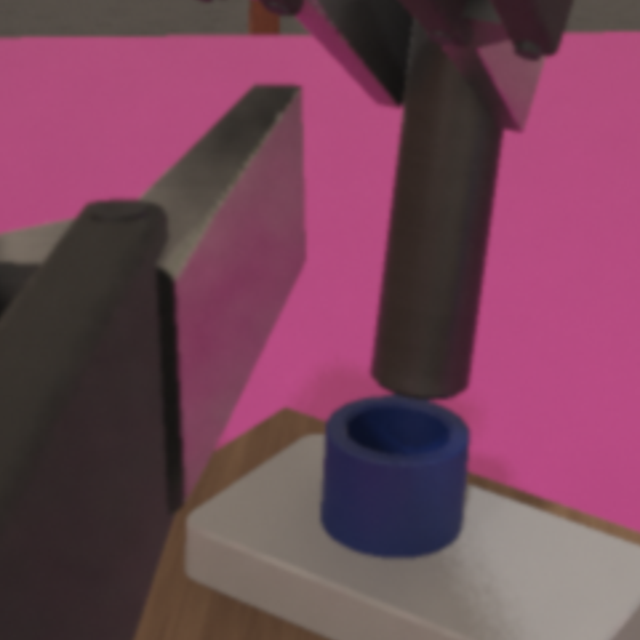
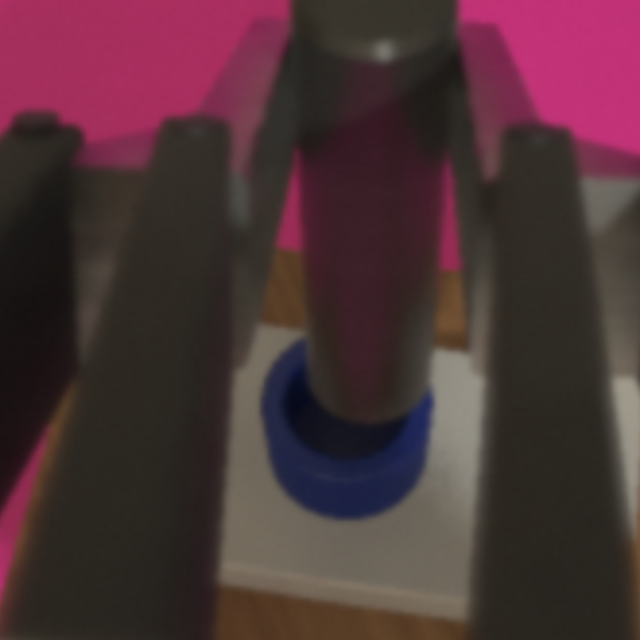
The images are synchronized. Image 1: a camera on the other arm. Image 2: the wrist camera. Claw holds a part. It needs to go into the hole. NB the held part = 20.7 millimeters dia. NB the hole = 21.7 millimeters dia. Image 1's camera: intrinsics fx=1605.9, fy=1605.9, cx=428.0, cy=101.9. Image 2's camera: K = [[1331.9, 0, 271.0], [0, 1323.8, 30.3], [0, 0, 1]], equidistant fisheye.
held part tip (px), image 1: [418, 384]
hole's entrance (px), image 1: [398, 427]
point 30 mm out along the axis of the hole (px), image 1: [408, 293]
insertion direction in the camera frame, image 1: [-0.07, 0.96, 0.28]
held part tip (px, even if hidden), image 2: [369, 374]
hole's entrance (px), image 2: [346, 400]
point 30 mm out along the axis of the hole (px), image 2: [344, 321]
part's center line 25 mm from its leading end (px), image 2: [371, 287]
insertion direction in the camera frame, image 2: [0.06, 0.65, 0.76]
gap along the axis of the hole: 11 mm
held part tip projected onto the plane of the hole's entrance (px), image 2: [369, 401]
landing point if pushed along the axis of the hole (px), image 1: [415, 432]
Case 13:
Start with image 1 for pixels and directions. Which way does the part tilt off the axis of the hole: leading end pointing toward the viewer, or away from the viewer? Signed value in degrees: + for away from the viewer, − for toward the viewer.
-6.5
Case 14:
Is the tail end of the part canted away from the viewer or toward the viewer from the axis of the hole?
away
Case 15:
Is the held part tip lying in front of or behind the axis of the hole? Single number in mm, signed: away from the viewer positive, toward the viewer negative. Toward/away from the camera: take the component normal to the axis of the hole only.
-2
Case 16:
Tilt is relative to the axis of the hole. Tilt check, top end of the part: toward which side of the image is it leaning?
Right
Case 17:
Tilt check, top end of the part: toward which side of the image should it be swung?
Left
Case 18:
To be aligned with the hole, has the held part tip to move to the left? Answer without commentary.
yes
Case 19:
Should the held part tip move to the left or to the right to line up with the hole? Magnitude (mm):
left, 4 mm
